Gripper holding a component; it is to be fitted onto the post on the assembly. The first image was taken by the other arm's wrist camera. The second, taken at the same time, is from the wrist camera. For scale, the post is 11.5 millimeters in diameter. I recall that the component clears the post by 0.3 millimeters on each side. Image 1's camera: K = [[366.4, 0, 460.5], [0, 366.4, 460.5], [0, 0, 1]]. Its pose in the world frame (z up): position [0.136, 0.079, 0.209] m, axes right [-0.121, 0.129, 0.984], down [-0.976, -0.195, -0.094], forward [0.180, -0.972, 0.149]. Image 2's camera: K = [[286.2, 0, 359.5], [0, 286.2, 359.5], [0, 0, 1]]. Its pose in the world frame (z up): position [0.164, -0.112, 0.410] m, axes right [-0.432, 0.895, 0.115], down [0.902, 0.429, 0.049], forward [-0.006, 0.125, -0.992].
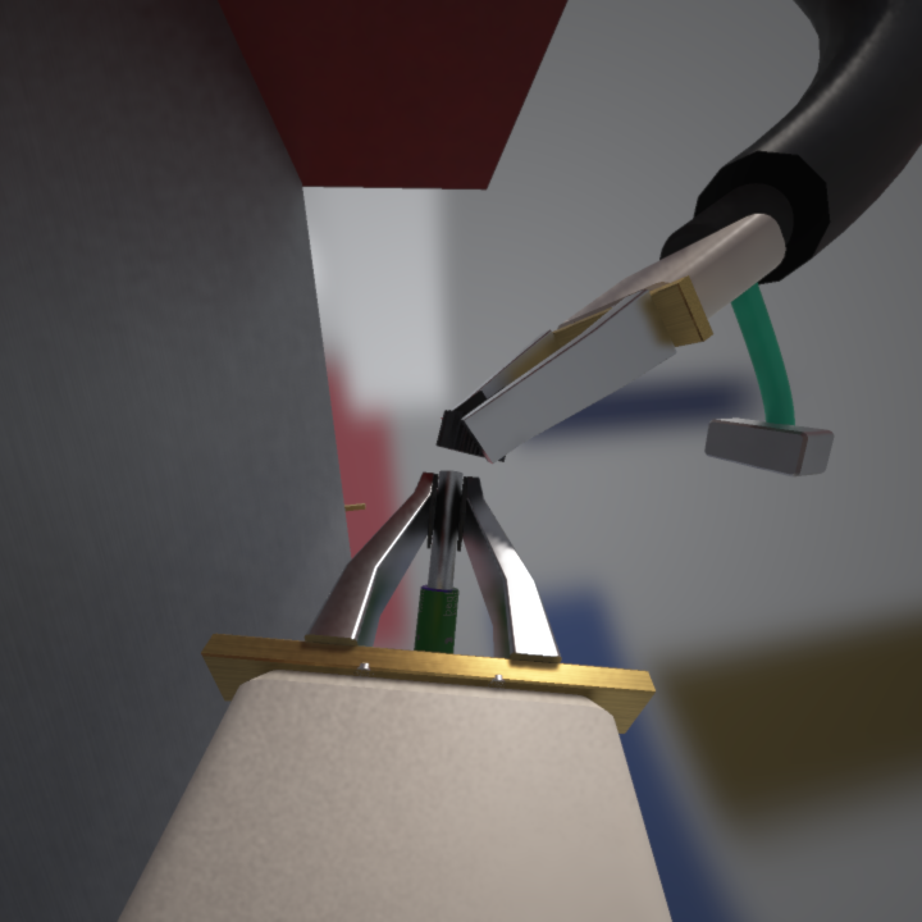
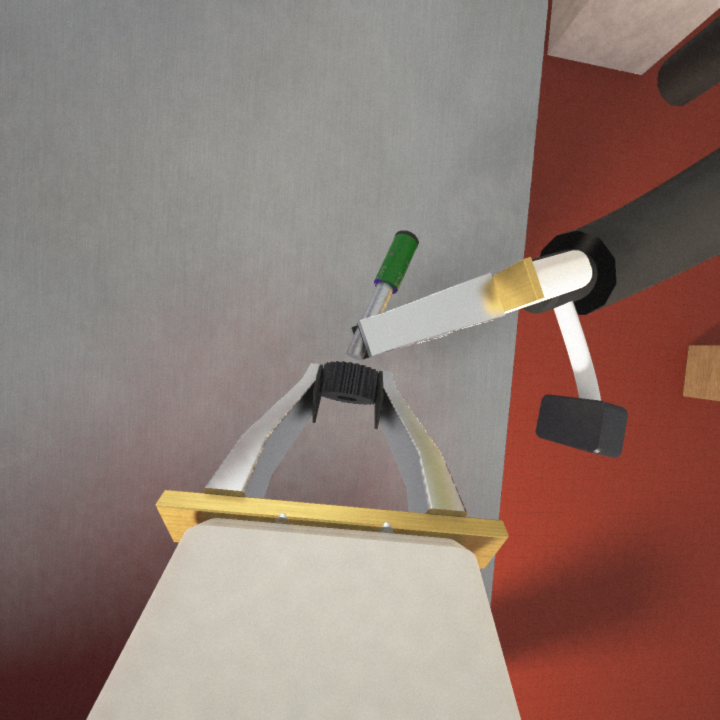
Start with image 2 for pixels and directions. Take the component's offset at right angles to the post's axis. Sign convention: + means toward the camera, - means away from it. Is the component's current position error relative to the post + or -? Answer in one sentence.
The error is +.

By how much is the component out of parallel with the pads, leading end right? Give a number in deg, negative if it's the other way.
+4

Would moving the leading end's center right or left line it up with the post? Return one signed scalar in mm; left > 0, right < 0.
+2.3

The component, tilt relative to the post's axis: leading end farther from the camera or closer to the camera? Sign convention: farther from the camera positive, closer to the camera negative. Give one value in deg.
+6

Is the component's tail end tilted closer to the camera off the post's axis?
yes
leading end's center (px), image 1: (469, 454)
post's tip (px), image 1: (451, 472)
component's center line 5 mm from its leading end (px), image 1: (472, 443)
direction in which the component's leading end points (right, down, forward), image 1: [-0.24, 0.97, 0.01]
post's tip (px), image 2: (354, 356)
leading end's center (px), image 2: (351, 370)
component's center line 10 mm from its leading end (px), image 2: (349, 386)
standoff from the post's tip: 9.9 mm
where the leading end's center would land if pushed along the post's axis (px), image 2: (358, 355)
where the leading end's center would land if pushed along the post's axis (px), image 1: (468, 474)

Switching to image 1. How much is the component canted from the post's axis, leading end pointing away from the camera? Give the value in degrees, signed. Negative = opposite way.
+12

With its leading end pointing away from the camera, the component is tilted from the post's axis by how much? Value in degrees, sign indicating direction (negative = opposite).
+12
